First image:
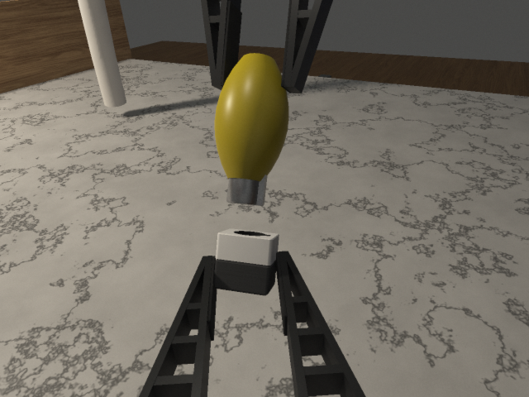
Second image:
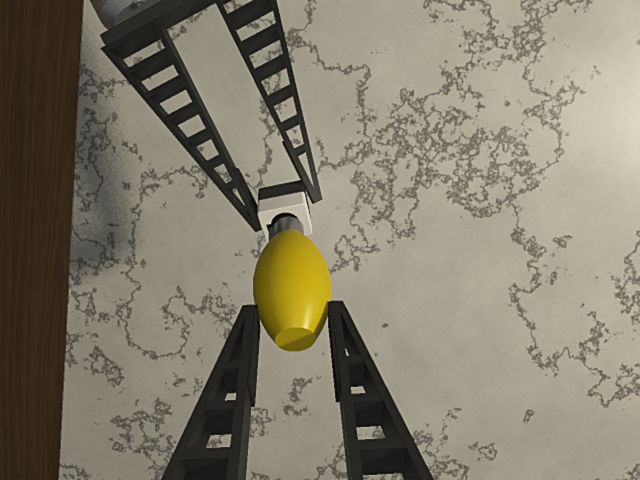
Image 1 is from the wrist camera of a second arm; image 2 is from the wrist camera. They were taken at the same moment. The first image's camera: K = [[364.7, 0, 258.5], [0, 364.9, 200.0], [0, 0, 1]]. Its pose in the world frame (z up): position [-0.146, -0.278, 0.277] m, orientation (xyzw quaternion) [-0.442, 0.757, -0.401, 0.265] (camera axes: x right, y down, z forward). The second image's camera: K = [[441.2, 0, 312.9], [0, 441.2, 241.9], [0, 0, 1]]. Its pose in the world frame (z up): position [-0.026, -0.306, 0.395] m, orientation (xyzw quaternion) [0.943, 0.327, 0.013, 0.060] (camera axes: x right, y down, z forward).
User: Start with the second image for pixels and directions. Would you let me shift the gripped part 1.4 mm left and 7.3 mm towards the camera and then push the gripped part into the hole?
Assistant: No. That move goes the wrong way. Swing the gripped part's tail end 5° towards the camera, pivoting on its leading end. Move the gripped part 1.4 mm left and 7.3 mm away from the camera. Then slide it straight in.
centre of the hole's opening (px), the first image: [249, 233]
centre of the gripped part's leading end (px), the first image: [242, 203]
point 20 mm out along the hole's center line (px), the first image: [253, 188]
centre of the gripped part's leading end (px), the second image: [288, 227]
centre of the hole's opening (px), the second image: [285, 224]
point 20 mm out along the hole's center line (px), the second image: [286, 249]
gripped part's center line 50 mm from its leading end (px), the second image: [293, 313]
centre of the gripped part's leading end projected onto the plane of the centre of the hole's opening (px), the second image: [287, 211]
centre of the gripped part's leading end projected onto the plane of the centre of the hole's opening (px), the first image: [239, 234]
